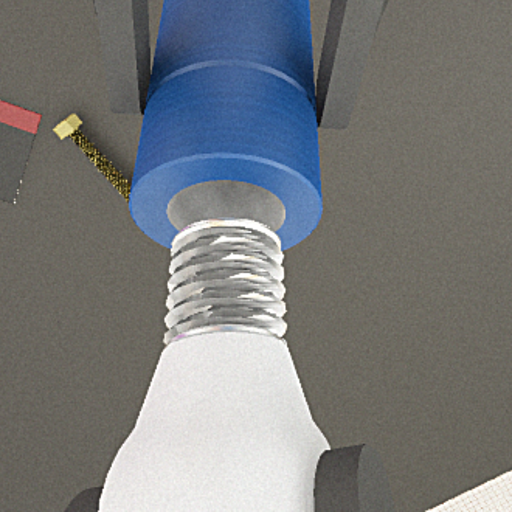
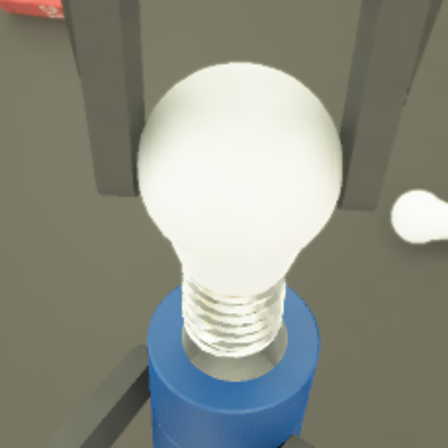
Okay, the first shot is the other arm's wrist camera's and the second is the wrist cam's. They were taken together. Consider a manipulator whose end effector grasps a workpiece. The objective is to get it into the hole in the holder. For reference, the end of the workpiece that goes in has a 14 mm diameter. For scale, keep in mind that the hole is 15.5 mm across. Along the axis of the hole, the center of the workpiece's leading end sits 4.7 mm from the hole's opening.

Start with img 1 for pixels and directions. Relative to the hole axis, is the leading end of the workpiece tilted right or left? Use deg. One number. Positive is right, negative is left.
-2.1
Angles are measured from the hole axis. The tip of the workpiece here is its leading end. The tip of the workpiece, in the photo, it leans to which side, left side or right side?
left
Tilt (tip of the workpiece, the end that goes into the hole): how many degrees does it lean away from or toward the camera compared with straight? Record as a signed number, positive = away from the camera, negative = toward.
-1.8°
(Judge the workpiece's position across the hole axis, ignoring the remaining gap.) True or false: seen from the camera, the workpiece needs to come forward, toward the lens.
False
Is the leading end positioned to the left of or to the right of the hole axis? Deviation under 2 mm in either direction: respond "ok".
ok
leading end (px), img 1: [227, 243]
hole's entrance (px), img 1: [226, 214]
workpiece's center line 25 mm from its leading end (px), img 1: [224, 465]
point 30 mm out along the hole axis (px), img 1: [213, 469]
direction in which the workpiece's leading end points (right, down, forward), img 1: [-0.06, -0.79, 0.62]
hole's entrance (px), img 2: [235, 335]
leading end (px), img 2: [232, 320]
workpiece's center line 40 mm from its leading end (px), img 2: [245, 88]
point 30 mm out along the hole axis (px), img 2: [248, 193]
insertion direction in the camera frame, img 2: [-0.13, 0.67, 0.74]
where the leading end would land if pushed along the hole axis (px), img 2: [230, 338]
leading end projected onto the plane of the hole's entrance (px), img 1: [228, 211]
